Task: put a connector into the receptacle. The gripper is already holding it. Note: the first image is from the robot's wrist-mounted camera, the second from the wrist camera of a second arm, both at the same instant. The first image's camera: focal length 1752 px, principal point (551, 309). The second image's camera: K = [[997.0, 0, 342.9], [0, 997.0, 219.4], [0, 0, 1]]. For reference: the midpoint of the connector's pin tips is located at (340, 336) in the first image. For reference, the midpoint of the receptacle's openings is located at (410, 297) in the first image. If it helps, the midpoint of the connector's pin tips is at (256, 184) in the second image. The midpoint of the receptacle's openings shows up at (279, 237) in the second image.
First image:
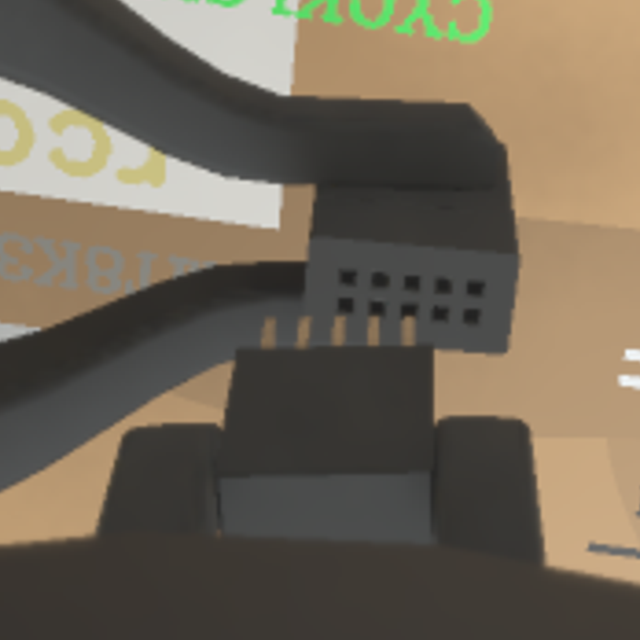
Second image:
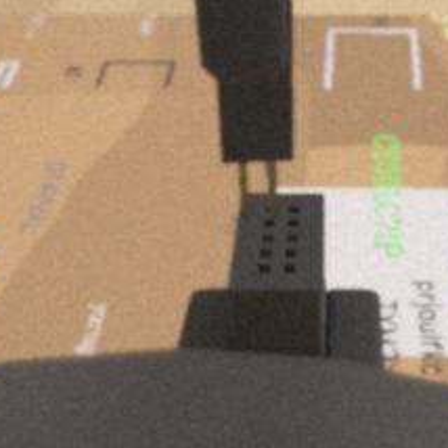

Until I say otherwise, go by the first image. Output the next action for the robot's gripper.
Turn the connector 7° clockwise, as seen from its tail end. Move the connector 5.2 mm to the right and 1.7 mm further from the camera. Then push it straight in.
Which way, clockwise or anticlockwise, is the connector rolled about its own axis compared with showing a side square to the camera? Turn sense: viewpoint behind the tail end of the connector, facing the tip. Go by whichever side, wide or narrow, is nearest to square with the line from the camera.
anticlockwise
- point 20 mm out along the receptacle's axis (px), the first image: (409, 427)
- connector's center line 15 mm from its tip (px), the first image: (331, 446)
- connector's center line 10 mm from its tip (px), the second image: (253, 88)
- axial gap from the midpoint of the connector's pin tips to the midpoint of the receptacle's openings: 10.1 mm
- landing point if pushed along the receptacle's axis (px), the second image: (261, 269)
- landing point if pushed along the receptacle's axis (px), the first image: (345, 275)
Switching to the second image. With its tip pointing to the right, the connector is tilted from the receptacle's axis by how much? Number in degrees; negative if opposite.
-1
